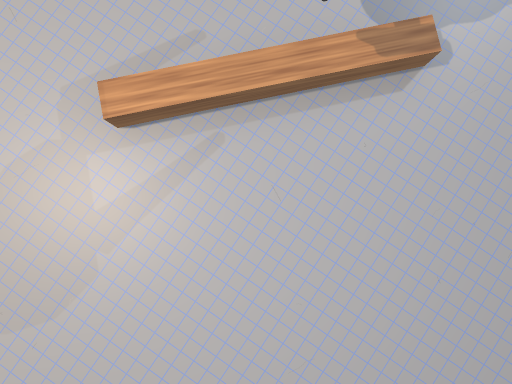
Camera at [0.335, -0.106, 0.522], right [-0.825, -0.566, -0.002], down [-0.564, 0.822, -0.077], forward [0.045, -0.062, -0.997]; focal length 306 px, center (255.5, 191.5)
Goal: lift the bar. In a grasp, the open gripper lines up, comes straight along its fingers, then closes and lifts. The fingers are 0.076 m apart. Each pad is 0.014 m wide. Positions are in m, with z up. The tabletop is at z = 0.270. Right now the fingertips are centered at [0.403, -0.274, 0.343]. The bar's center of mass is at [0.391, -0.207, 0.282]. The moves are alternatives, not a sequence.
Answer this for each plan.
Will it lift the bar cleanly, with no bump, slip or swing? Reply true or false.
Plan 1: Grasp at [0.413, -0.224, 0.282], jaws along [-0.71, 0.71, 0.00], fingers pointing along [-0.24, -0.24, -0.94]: false
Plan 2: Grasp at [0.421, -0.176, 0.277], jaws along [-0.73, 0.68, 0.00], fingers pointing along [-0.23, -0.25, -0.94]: true
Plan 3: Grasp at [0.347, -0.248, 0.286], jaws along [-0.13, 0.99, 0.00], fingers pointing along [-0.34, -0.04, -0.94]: false
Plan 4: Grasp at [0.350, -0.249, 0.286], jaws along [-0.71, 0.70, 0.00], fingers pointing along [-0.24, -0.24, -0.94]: true
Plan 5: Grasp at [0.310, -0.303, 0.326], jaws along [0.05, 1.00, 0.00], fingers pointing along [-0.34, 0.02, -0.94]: false
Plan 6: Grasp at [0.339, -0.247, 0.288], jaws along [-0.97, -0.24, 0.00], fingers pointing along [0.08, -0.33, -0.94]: false
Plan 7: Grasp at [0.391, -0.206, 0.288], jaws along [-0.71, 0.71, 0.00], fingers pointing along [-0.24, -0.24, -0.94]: true
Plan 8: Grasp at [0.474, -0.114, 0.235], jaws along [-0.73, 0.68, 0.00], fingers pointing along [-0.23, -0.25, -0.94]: false
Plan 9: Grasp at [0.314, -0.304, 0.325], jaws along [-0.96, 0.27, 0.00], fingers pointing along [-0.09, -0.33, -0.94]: false
